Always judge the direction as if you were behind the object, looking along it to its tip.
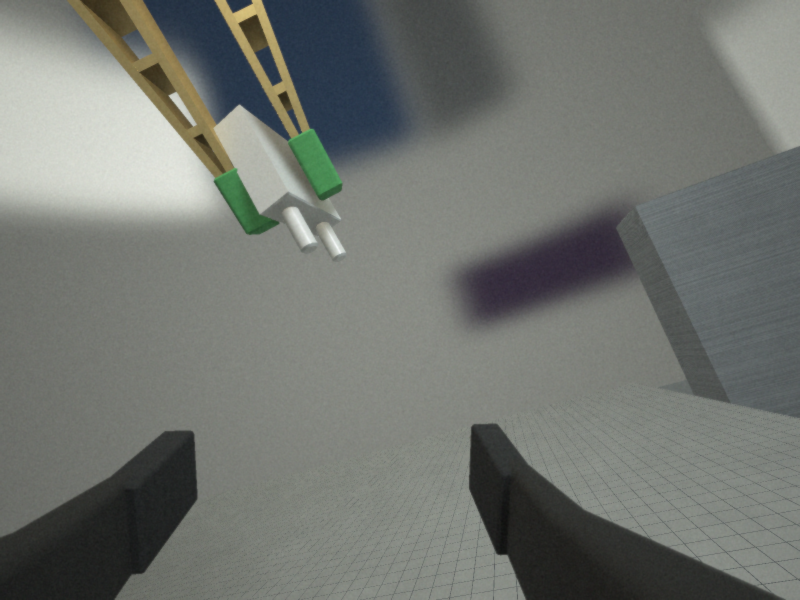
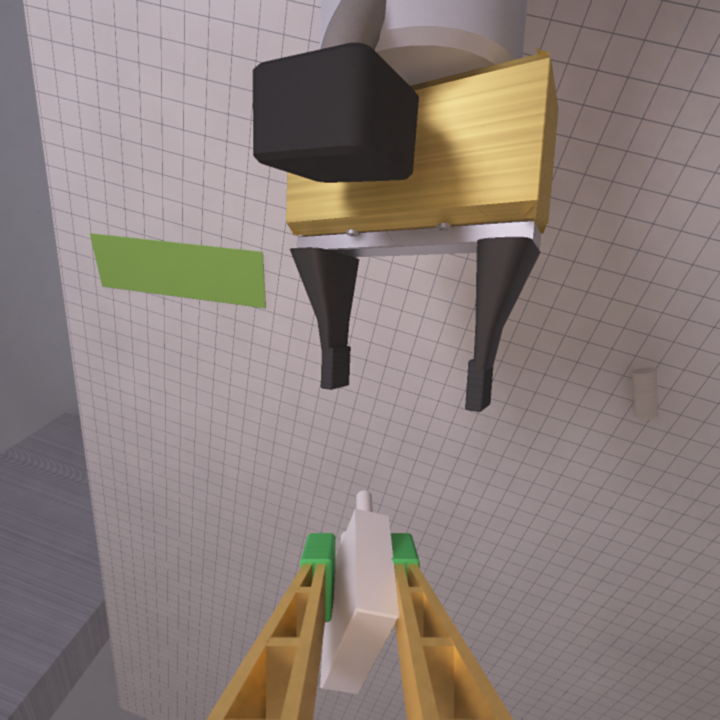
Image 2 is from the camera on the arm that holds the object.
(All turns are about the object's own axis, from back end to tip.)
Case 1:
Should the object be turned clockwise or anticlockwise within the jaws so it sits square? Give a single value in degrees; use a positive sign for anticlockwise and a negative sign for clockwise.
17.1

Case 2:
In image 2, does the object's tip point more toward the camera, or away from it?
away
